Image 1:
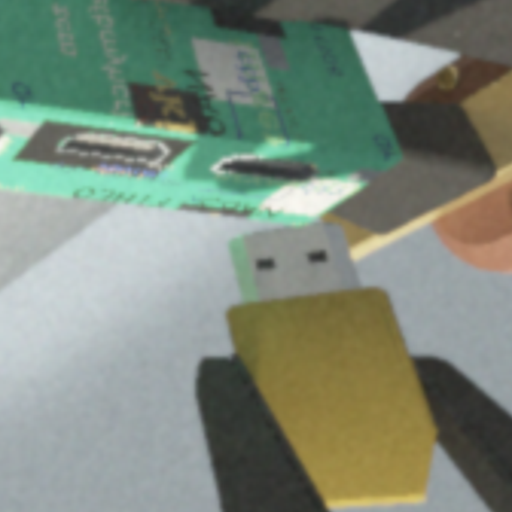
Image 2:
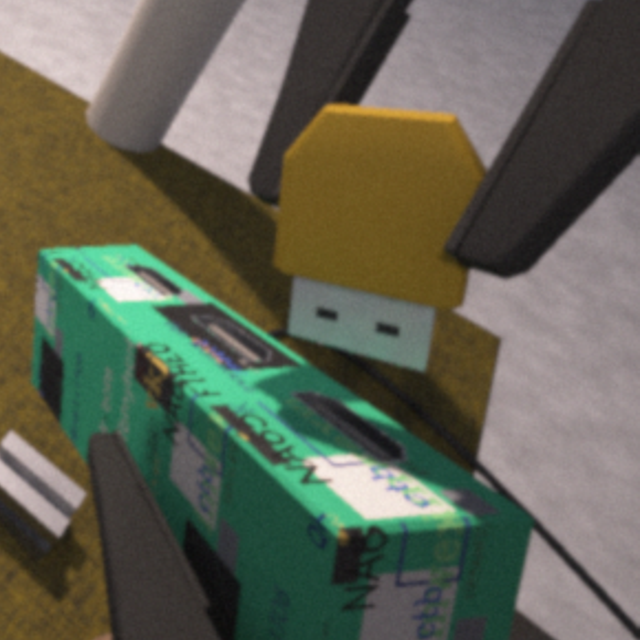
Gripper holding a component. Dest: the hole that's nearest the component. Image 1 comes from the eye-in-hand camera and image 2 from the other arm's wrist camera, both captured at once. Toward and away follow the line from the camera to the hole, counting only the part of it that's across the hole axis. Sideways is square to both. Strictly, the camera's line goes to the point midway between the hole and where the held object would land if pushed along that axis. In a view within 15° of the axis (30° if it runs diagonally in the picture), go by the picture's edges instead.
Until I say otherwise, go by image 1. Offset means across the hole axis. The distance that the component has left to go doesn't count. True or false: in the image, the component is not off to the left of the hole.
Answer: False
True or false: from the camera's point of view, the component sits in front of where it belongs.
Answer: True
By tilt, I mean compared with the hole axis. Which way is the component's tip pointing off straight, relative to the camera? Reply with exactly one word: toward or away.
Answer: toward
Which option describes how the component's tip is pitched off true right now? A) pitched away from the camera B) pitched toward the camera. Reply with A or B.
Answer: B
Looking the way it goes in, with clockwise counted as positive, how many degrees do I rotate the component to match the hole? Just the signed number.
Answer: +40
